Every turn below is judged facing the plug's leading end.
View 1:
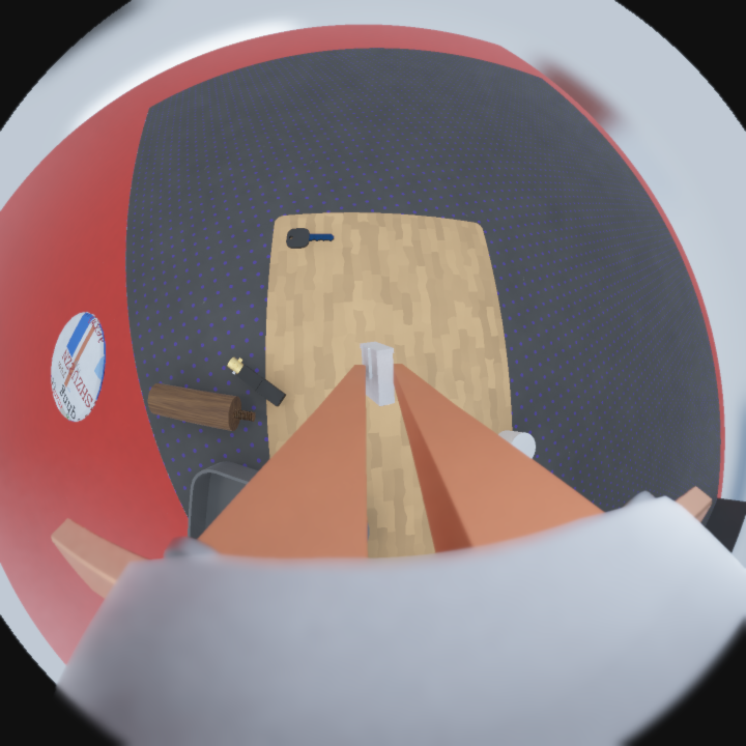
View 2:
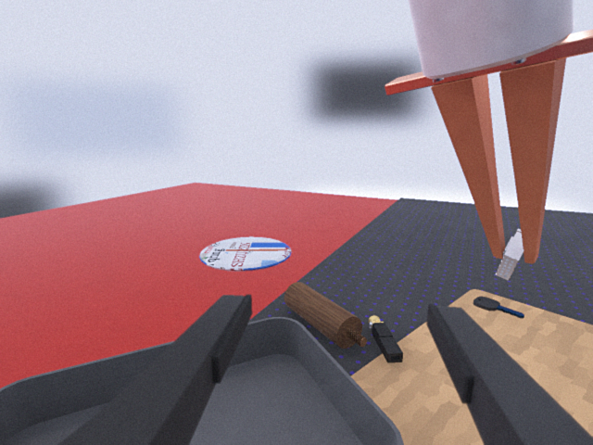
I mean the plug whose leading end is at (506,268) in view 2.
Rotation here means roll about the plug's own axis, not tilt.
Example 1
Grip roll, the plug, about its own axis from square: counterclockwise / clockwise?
Clockwise
